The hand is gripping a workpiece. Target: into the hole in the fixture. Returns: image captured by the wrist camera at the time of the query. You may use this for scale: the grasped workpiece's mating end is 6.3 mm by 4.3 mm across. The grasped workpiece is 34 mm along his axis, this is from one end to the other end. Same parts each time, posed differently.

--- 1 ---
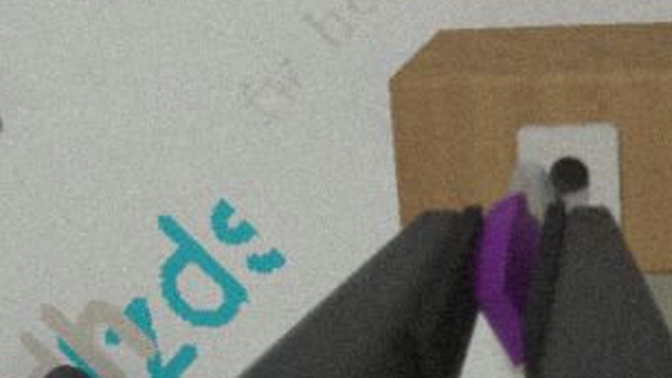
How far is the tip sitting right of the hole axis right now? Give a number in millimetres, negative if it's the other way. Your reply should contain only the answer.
-4.0
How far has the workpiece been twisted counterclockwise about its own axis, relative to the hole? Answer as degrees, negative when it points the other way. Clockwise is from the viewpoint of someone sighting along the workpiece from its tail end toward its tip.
+23.8
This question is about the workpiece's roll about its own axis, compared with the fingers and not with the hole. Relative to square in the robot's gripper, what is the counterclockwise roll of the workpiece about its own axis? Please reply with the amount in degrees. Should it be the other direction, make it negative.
+23.8
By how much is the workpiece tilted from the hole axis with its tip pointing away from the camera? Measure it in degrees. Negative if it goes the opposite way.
-5.5
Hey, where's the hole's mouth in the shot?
(569, 184)

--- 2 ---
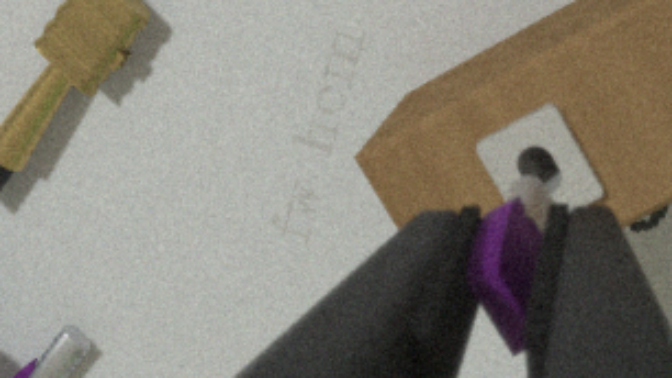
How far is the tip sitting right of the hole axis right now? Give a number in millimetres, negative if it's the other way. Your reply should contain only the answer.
0.0
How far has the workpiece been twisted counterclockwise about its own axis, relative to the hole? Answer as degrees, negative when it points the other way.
0.0
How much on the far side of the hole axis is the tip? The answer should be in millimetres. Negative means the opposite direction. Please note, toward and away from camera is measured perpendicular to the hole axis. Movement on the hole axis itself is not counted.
+0.1
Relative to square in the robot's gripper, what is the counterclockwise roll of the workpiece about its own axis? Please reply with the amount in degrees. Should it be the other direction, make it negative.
+26.7
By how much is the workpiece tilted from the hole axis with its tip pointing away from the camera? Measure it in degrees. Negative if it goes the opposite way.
-0.1
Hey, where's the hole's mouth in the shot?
(539, 170)

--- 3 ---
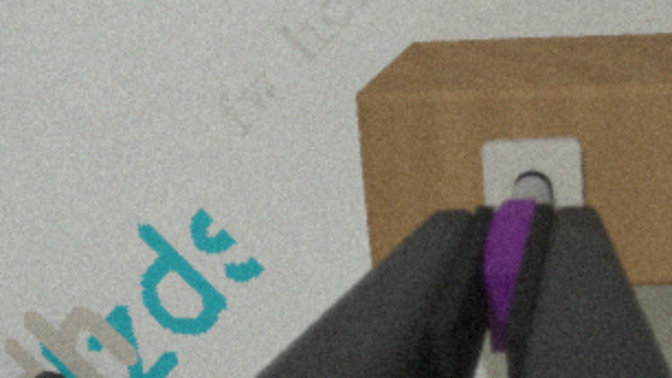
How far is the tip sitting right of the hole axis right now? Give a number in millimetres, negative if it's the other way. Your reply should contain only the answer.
0.0
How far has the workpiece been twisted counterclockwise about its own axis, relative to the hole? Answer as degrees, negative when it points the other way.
0.0
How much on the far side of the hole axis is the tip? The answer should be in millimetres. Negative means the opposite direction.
0.0
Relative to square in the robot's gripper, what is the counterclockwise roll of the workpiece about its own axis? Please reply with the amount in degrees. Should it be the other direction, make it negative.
0.0
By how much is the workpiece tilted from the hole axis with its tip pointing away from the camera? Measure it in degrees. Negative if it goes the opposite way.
0.0
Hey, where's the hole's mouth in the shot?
(533, 197)
